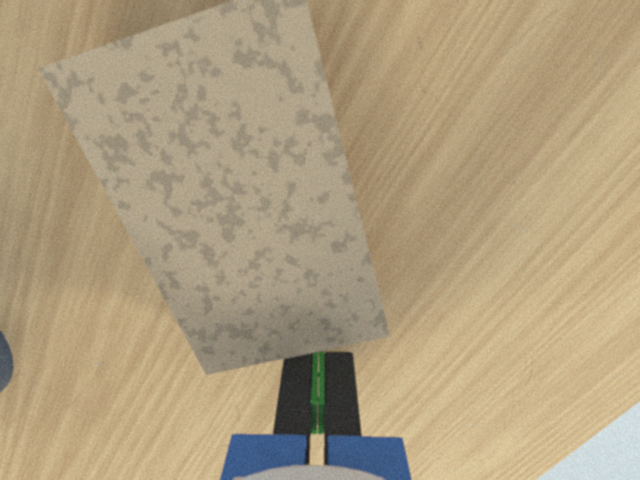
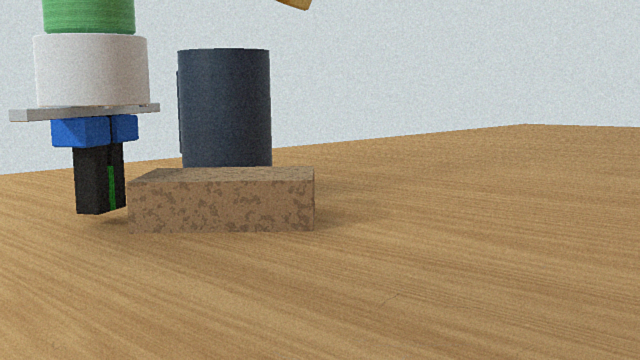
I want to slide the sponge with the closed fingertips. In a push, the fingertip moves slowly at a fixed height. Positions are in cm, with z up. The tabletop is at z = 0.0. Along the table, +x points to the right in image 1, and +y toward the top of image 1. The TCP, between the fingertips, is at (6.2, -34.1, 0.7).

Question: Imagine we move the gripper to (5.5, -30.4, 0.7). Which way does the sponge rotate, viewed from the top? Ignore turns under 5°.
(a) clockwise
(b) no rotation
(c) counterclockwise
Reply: b
